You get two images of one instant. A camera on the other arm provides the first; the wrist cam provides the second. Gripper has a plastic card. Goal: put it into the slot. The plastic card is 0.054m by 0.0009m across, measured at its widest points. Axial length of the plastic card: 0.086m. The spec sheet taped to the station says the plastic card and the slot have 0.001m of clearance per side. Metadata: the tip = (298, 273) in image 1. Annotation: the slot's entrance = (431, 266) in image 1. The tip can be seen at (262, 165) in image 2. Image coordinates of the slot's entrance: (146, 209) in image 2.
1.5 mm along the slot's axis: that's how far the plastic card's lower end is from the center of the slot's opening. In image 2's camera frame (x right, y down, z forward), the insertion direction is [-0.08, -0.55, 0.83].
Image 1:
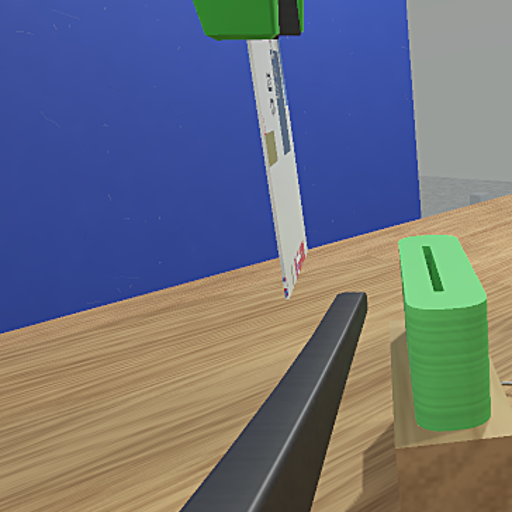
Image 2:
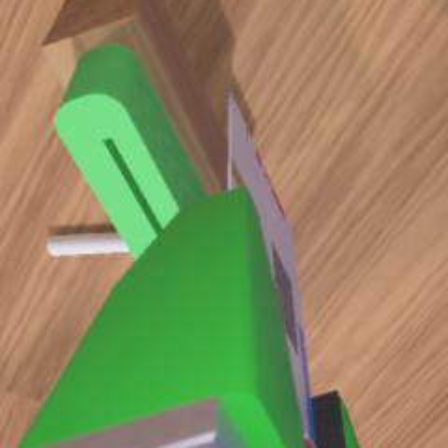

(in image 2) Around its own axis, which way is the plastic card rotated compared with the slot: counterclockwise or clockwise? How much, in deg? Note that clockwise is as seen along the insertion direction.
0.5 degrees counterclockwise
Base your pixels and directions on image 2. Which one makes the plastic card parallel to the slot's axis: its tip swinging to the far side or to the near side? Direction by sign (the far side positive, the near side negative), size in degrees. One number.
0.0
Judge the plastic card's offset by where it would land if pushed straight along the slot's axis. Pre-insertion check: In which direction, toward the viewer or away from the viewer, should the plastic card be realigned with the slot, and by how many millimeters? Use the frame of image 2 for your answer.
Away from the viewer, 19.8 mm
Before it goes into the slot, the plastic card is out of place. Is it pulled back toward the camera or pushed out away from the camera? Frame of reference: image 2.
Pulled back
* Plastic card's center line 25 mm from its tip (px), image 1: (286, 189)
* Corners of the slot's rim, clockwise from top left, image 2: (102, 140), (111, 137), (185, 269), (177, 271)
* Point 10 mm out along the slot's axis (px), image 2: (143, 228)
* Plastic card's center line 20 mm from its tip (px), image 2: (264, 203)
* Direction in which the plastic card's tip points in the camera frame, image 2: [-0.08, -0.55, 0.83]
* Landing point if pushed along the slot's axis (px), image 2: (262, 163)
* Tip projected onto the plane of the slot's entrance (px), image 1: (298, 278)
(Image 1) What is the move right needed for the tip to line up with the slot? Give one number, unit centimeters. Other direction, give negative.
+4.06
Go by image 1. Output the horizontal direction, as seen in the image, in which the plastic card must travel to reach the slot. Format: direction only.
right
